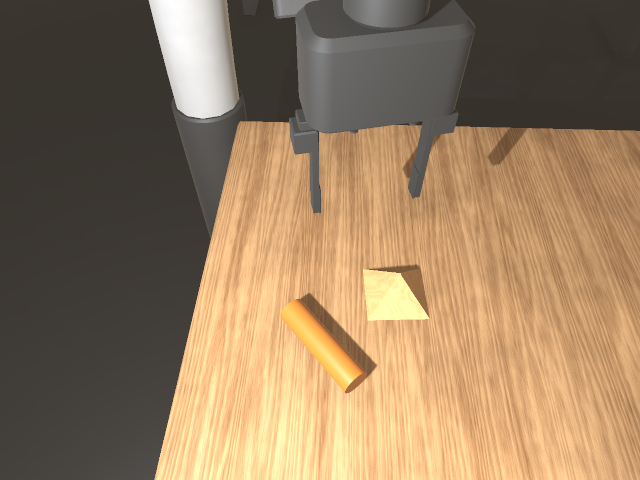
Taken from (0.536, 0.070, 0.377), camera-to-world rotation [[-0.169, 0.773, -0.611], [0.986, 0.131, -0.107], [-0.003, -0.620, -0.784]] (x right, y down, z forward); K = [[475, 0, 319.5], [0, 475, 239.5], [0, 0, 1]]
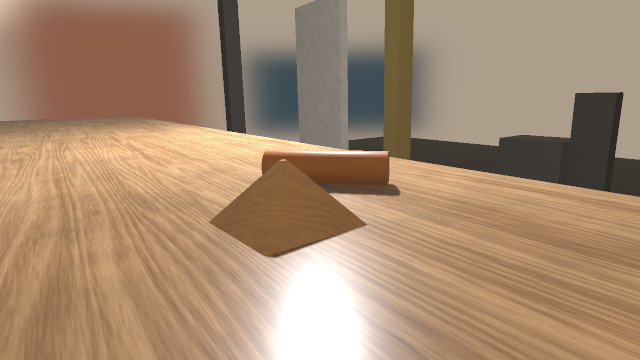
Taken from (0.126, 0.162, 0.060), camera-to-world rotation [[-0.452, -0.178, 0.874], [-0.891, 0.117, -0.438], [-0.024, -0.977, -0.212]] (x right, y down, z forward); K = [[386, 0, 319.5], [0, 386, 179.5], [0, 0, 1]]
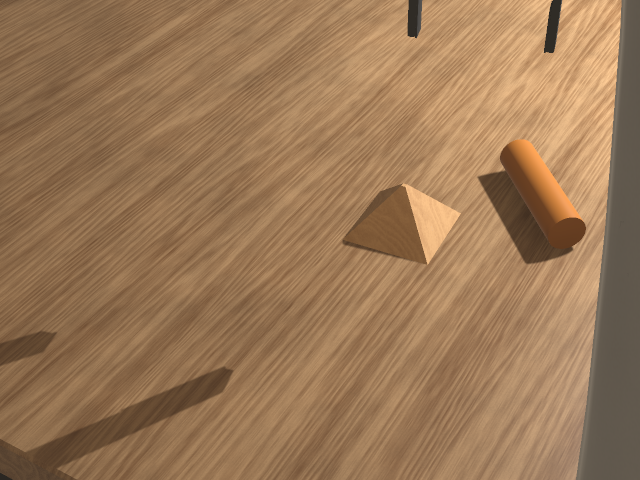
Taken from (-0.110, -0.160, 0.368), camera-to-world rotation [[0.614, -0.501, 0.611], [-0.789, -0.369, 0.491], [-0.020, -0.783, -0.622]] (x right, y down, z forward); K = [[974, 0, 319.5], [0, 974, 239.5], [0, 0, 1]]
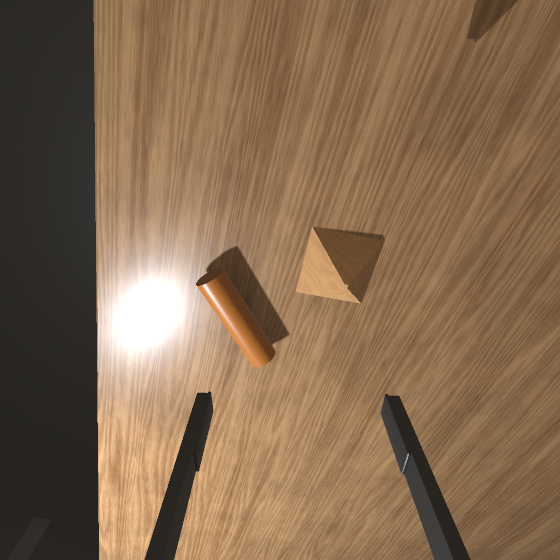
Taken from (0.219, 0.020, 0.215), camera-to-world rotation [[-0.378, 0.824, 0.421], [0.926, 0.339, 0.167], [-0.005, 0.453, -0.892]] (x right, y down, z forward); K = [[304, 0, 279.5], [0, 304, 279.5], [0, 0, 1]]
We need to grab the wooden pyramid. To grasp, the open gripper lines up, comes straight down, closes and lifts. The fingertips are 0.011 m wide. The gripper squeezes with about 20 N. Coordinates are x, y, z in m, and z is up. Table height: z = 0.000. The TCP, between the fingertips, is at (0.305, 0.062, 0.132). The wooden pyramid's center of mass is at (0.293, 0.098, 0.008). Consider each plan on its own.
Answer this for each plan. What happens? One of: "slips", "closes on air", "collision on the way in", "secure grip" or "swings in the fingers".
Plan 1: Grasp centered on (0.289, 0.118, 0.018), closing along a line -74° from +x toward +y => collision on the way in
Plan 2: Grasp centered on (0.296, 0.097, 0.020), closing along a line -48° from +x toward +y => slips
